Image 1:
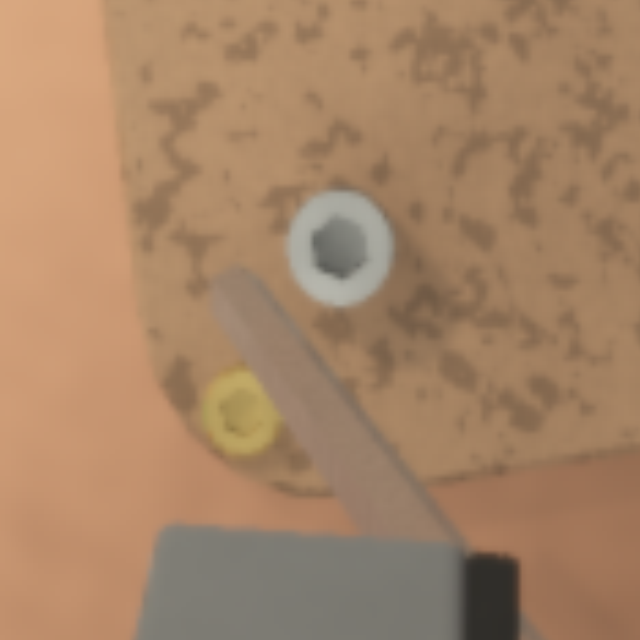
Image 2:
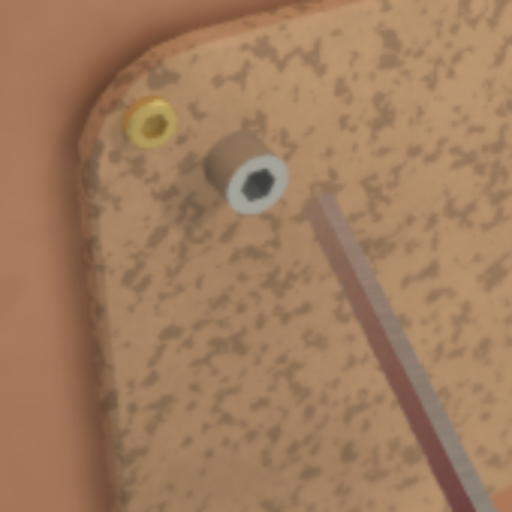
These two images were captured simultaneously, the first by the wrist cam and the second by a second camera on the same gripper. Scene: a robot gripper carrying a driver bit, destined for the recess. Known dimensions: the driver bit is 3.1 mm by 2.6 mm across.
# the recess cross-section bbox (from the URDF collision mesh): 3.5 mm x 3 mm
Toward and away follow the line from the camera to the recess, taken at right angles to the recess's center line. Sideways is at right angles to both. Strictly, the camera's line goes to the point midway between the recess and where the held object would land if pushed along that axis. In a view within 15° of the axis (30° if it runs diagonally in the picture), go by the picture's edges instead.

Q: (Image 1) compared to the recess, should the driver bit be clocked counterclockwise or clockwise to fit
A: counterclockwise
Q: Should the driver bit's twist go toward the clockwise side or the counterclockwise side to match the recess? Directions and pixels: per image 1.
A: counterclockwise
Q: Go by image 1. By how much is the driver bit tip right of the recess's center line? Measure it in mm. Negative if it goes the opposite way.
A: -5.1
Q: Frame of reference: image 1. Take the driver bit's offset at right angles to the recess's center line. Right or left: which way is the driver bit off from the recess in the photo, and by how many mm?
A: Left, 5.1 mm
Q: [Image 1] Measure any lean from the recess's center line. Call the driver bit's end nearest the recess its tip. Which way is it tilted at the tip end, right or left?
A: left
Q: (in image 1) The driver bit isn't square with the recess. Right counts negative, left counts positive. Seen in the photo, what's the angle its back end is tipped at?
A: -14°
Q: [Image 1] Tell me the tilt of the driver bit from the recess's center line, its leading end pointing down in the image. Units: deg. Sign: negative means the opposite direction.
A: -6
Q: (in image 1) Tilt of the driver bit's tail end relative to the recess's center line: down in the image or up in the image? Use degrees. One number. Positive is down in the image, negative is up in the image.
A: 6
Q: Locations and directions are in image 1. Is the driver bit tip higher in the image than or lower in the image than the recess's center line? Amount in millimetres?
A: lower, 1.3 mm
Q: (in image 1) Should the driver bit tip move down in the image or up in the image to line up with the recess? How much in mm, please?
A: up, 1.3 mm
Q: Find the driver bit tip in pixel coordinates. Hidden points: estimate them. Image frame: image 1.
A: [234, 293]
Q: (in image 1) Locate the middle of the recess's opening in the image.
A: [339, 247]
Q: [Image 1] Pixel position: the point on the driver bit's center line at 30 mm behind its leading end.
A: [352, 454]
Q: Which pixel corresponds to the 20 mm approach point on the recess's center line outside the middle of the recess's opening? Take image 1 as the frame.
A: [324, 283]
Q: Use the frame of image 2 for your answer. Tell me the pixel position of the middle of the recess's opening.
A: [258, 185]
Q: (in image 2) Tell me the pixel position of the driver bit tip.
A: [319, 204]
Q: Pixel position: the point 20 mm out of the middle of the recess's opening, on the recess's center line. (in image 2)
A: [376, 307]
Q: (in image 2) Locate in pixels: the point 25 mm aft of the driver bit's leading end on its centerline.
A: [443, 450]
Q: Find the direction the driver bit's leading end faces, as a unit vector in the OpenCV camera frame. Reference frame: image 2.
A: [-0.46, -0.63, 0.63]
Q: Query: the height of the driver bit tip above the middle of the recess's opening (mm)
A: 11.7 mm
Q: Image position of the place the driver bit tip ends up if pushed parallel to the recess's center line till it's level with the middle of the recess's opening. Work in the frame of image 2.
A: [251, 137]
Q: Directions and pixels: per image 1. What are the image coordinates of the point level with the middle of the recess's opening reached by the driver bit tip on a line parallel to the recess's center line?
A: [249, 271]
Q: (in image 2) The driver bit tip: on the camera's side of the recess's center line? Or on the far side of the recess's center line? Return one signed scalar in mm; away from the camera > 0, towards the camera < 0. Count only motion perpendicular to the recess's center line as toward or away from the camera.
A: -4.6
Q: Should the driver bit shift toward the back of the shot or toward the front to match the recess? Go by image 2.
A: Toward the back
